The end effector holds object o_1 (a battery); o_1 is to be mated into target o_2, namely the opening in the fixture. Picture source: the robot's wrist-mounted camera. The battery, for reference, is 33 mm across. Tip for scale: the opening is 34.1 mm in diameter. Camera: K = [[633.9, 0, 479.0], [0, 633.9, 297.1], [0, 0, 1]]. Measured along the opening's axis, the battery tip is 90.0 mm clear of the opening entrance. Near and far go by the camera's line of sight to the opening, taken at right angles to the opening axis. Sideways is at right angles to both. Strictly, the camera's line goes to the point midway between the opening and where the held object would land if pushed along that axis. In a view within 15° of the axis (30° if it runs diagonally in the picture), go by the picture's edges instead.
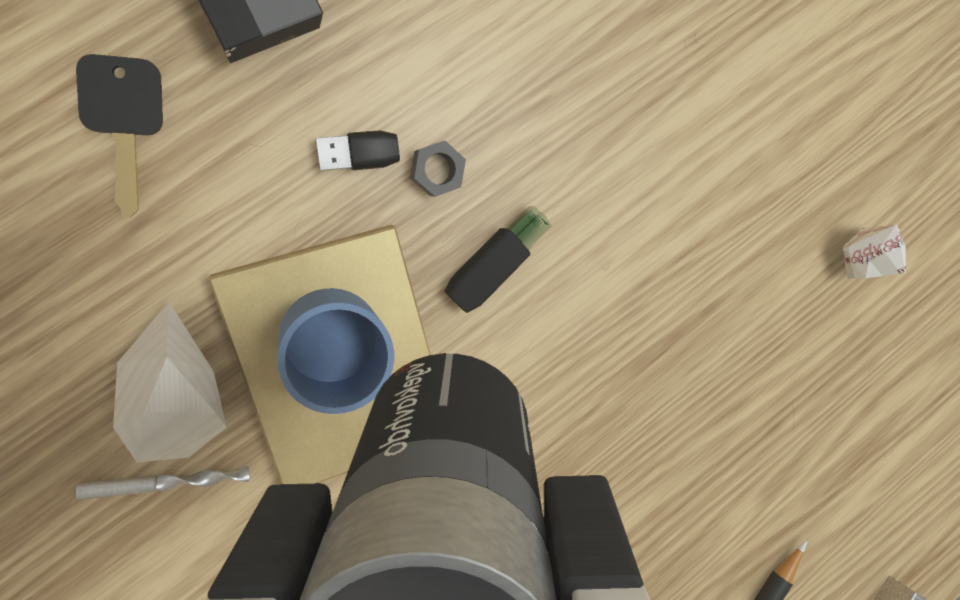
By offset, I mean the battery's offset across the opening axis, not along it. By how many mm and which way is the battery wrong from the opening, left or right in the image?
17.5 mm right

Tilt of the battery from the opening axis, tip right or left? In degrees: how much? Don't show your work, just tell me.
18° right

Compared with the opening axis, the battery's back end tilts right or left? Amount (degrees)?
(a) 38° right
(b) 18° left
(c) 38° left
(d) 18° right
b

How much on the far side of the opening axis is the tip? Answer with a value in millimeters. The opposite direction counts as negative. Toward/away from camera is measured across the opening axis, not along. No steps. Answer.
-0.7

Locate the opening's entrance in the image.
(337, 359)

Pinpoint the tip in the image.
(449, 426)

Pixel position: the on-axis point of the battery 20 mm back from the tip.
(443, 479)

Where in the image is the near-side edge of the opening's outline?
(314, 315)

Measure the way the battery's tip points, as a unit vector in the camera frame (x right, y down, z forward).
[0.00, -0.28, 0.96]

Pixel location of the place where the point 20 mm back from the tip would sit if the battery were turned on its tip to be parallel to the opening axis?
(476, 466)

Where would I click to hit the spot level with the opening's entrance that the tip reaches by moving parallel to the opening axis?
(383, 333)
